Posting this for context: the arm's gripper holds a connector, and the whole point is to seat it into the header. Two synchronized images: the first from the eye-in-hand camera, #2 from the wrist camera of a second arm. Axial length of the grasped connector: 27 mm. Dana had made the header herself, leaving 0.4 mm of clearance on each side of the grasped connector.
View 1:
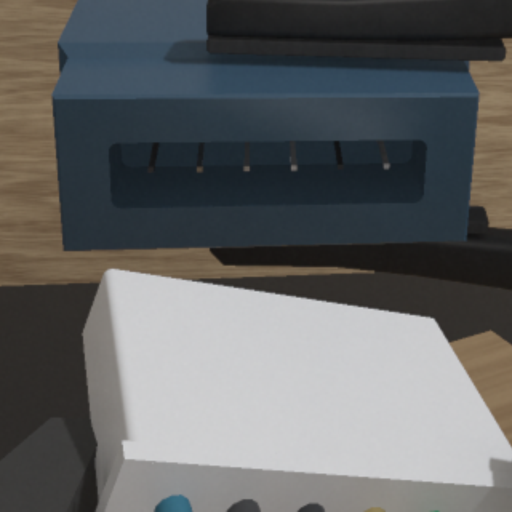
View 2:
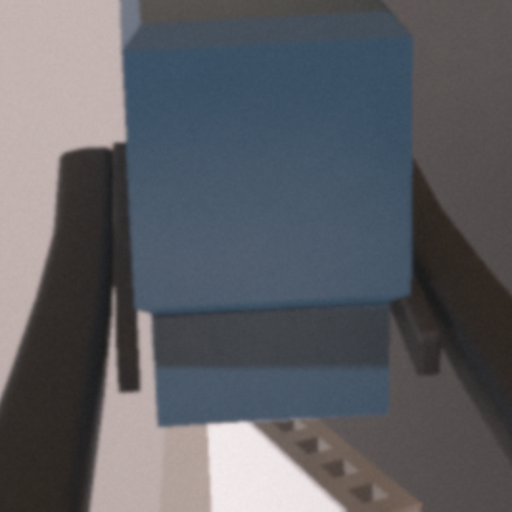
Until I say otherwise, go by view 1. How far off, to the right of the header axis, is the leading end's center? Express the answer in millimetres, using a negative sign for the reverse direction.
-0.6

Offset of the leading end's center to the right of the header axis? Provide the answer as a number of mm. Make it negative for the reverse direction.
-0.6

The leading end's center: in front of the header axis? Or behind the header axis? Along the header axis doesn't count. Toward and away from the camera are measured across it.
Behind

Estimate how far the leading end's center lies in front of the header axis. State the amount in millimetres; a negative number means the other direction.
-6.8

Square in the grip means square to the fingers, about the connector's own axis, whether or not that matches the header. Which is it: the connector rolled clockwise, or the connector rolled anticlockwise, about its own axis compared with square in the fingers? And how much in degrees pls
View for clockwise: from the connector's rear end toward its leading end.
19 deg clockwise

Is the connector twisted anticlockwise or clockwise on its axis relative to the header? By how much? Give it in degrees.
20 deg clockwise

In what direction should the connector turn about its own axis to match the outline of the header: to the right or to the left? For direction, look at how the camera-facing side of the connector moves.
Left
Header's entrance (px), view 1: [270, 173]
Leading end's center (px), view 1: [270, 326]
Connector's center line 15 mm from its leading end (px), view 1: [304, 420]
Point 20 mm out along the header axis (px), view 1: [273, 263]
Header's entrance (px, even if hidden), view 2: [240, 277]
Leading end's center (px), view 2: [300, 434]
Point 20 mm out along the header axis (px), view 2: [245, 426]
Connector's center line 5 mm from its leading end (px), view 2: [302, 475]
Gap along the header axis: 21.9 mm
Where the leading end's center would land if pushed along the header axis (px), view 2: [298, 273]
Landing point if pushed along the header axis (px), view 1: [267, 220]
